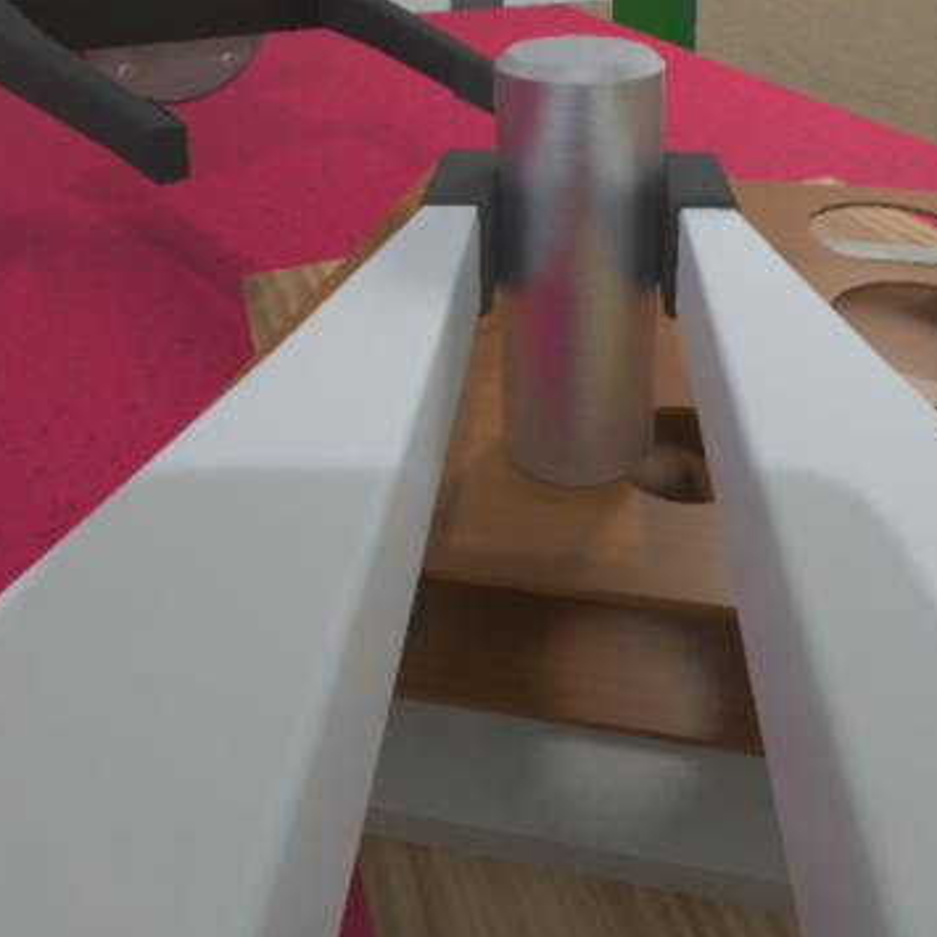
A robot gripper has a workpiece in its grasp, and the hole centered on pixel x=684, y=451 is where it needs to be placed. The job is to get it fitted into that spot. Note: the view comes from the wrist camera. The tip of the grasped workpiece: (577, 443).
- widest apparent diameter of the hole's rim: 154 px
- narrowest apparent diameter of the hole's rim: 96 px
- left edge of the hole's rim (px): (608, 446)
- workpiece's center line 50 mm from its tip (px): (579, 165)
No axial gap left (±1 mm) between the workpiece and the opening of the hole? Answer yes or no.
yes
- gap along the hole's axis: 0.2 mm
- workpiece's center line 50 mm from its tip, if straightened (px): (580, 165)
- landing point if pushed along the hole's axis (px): (577, 445)
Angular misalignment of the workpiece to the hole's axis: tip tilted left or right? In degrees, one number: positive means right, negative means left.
0
